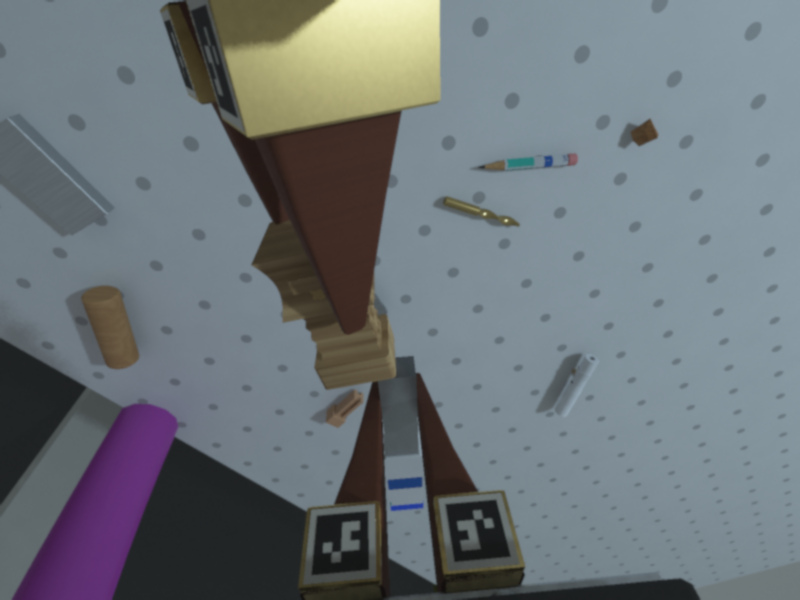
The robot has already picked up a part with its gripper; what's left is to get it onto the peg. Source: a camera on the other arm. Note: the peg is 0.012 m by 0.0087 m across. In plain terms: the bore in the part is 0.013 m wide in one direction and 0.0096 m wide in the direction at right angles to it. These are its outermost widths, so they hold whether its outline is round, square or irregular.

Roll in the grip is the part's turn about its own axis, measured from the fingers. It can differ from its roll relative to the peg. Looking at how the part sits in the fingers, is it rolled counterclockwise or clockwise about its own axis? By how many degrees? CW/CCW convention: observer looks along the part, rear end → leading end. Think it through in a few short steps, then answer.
Across its leading end, its midline runs from (327, 367) to (395, 355)
Square in the fingers, that would run from (330, 380) to (390, 343)
So it's rolled about 29° clockwise
Final answer: clockwise, 29°

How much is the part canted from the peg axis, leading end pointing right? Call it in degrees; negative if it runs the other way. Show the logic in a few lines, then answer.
Leading end at (361, 361)
10 mm back along its center line: (351, 338)
If it were straight, that would be at (357, 338)
The difference has a component of 5.7 px left
At about 3.44 px/mm, that's 5.7 / 3.44 = 1.7 mm
Its rear end leans asin(1.7 / 10) = 10° that way, so its leading end points right
Final answer: 10

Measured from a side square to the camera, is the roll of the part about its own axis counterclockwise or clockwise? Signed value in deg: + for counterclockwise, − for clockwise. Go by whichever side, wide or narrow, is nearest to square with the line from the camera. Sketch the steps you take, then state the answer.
Across its leading end, its midline runs from (327, 367) to (395, 355)
Square to the camera, that would run from (328, 375) to (393, 347)
So it's rolled about 18° clockwise
Final answer: -18

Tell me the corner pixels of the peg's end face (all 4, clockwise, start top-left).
(377, 358), (413, 355), (416, 376), (377, 379)

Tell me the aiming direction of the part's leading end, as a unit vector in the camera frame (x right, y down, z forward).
[0.21, 0.76, 0.62]

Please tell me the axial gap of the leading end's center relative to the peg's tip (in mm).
5.1 mm

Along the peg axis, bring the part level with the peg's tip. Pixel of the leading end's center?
(362, 372)
